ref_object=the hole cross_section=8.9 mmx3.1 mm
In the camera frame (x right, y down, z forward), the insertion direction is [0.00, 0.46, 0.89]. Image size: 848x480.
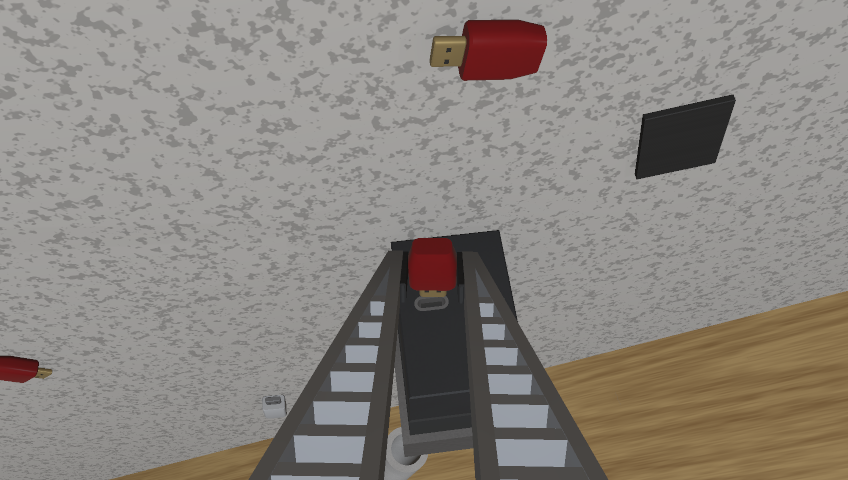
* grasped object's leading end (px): (432, 293)
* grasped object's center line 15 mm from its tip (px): (432, 265)
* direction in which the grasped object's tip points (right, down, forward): [0.02, 0.61, 0.79]
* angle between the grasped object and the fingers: 63°
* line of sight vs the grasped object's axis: 33°
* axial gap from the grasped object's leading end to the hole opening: 0.5 cm
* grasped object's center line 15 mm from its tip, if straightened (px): (433, 273)
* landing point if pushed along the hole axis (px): (432, 300)
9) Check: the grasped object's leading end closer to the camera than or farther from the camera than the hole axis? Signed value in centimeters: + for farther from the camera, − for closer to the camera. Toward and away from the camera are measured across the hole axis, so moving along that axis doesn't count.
+0.1
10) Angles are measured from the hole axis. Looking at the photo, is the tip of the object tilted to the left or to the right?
To the right.
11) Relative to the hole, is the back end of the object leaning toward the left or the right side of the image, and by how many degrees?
Toward the left side, 2 degrees
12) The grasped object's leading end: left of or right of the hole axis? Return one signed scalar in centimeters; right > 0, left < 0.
0.0
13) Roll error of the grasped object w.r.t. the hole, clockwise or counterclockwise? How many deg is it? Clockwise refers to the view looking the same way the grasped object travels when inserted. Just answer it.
8° clockwise
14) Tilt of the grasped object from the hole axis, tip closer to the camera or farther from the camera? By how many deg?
10° closer
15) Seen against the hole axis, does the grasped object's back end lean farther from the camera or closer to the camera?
farther
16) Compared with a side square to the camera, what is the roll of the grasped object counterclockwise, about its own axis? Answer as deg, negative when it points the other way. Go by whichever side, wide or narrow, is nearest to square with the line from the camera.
-1
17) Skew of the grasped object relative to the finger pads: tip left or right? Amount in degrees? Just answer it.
1° right
